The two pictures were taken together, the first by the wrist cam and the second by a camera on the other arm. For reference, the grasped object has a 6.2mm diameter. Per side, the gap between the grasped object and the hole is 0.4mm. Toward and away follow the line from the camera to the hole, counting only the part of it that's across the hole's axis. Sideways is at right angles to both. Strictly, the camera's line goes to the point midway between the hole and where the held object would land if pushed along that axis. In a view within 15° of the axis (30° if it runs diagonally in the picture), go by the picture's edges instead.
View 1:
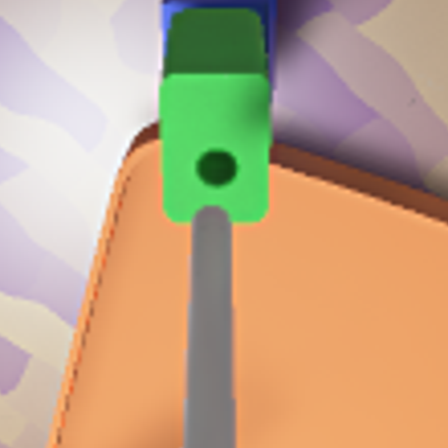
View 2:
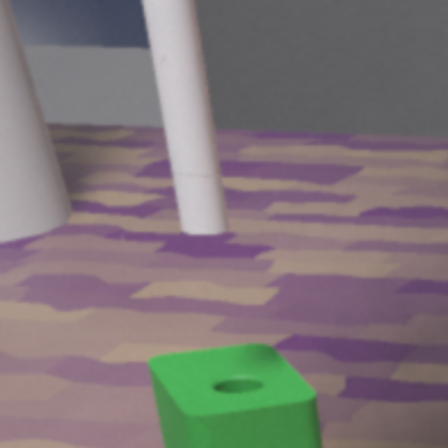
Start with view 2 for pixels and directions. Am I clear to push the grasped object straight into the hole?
No. Move the grasped object 1.0 mm to the right. Then push it straight in.
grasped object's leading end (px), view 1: [211, 222]
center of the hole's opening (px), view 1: [217, 168]
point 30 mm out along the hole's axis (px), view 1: [217, 240]
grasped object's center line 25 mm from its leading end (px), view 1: [210, 297]
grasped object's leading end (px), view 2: [206, 228]
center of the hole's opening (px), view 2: [238, 384]
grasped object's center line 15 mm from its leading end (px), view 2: [188, 119]
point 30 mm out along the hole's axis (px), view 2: [205, 181]
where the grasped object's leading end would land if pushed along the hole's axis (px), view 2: [231, 384]
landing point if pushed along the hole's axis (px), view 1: [211, 167]
